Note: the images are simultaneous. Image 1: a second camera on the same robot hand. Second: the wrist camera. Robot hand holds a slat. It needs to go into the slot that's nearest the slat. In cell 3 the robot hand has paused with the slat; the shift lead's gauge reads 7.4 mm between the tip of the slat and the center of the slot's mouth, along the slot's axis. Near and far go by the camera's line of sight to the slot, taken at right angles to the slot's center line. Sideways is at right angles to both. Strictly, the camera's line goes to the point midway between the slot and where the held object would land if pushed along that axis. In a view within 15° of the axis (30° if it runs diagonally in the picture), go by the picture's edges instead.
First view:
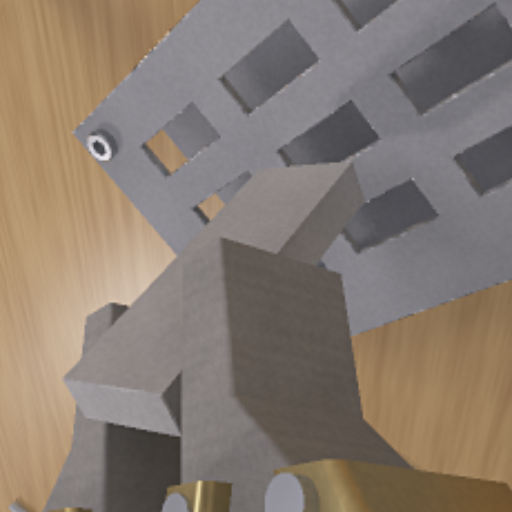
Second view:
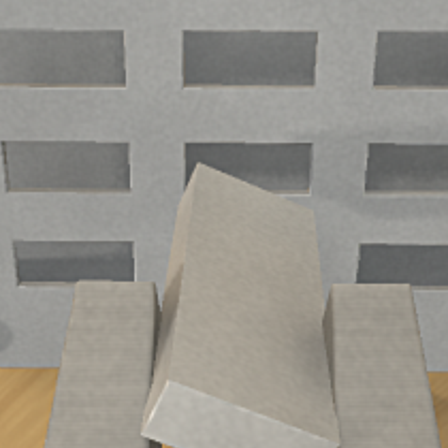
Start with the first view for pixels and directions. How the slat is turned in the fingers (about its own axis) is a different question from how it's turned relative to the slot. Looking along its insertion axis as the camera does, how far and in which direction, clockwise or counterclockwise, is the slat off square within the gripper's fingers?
It's 23.4° clockwise off square in the fingers.

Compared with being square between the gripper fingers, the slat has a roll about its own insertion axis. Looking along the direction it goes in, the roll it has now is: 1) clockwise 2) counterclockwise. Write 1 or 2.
1

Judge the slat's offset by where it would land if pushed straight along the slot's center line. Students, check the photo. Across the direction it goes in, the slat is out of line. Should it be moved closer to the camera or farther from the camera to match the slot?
Closer

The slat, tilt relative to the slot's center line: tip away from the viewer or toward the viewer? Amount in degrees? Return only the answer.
Toward, 1.1°

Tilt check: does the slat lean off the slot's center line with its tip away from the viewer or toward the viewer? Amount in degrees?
Toward, 1.1°

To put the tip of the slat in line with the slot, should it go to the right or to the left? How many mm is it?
Left, 2 mm

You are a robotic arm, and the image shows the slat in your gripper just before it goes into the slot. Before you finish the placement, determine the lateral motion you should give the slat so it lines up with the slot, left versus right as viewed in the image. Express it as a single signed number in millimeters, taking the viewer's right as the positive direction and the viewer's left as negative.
-2 mm

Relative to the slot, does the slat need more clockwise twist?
No.

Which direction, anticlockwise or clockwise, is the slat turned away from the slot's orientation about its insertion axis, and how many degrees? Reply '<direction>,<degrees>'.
clockwise,23.4
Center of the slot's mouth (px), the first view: (326, 146)
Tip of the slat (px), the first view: (310, 183)
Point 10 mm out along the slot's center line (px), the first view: (295, 181)
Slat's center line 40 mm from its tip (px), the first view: (152, 369)
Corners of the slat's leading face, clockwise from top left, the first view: (259, 168), (353, 160), (365, 199), (273, 204)
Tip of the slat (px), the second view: (245, 207)
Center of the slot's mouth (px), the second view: (247, 169)
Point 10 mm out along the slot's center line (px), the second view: (248, 201)
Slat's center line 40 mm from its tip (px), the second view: (241, 397)
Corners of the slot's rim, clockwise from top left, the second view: (184, 143), (312, 144), (309, 195), (185, 194)
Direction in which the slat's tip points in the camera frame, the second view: [0.04, -0.51, 0.86]
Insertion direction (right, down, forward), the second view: [0.02, -0.51, 0.86]
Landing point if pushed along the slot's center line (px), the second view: (245, 183)
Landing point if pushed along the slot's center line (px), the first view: (332, 157)
